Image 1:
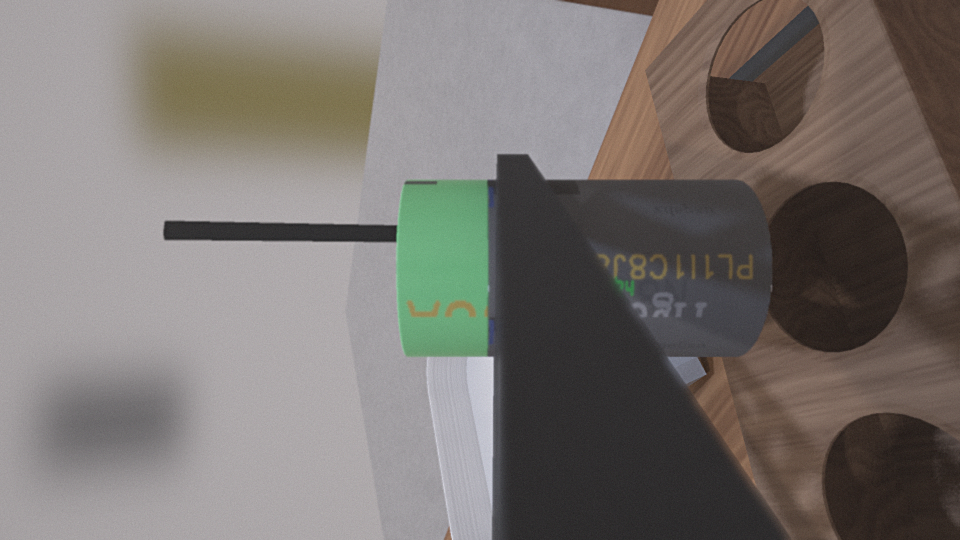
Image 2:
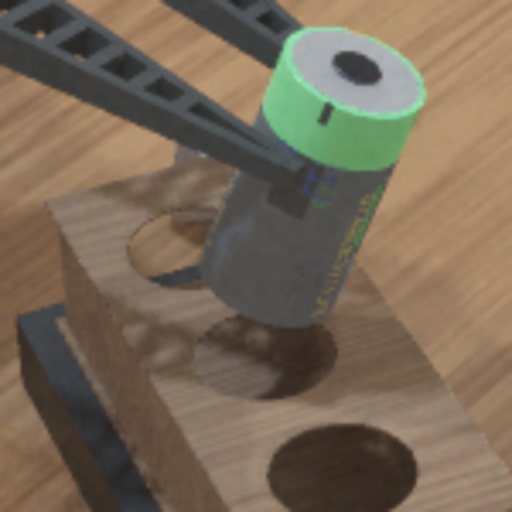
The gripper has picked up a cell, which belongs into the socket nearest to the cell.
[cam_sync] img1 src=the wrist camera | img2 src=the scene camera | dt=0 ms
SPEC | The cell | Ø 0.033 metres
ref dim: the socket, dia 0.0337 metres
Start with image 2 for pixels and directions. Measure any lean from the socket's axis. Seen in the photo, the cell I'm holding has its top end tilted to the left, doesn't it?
No
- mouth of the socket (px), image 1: [820, 267]
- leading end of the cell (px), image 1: [732, 268]
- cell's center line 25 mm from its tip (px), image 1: [599, 268]
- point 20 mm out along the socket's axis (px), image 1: [740, 267]
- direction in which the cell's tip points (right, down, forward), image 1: [1.00, 0.00, 0.00]
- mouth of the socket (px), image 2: [265, 351]
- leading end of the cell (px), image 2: [266, 280]
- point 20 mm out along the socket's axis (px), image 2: [261, 283]
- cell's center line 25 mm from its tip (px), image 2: [302, 196]
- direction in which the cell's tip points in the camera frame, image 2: [-0.36, 0.79, 0.49]
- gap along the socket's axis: 21 mm
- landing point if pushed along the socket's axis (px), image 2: [270, 350]
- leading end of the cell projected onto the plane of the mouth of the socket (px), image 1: [815, 267]
